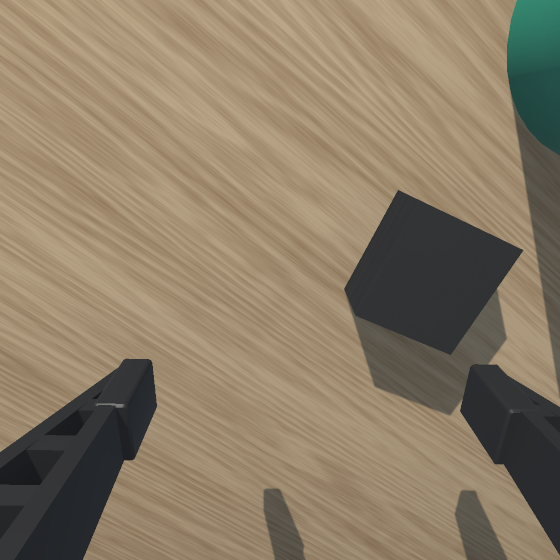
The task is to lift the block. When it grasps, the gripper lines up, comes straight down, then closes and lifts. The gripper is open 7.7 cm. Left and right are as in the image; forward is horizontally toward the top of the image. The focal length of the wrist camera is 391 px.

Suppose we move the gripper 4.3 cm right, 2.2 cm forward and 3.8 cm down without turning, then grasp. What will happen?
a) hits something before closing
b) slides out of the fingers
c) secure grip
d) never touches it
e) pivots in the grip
c
